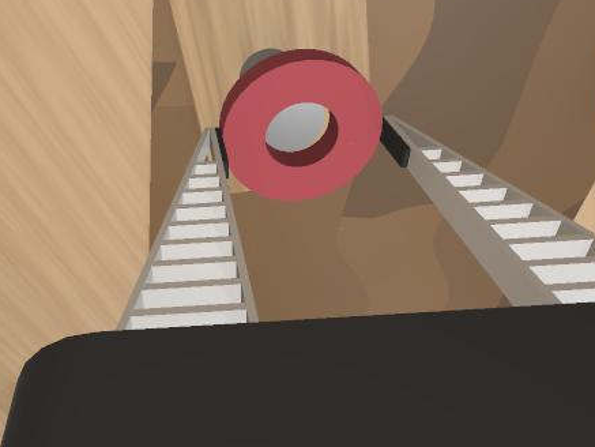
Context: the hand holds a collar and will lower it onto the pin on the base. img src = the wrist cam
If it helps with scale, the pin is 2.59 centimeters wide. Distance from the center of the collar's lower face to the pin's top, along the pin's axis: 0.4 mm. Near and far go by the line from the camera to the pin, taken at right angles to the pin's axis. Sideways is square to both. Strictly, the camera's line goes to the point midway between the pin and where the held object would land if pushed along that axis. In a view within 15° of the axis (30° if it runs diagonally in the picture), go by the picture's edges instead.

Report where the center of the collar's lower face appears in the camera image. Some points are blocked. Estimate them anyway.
(294, 121)

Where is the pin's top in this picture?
(290, 122)

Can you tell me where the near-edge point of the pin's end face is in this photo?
(277, 95)

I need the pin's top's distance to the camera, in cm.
20.2 cm

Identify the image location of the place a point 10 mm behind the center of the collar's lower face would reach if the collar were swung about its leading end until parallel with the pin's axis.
(300, 134)

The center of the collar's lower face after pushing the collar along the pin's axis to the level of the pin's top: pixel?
(294, 121)
